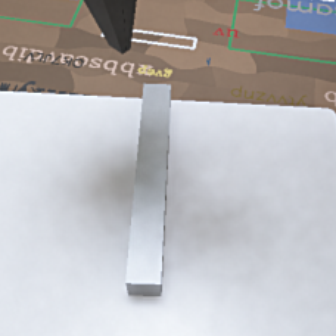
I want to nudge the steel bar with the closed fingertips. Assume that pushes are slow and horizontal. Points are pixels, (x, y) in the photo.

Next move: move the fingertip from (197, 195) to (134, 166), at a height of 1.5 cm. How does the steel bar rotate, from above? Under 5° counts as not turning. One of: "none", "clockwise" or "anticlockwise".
none
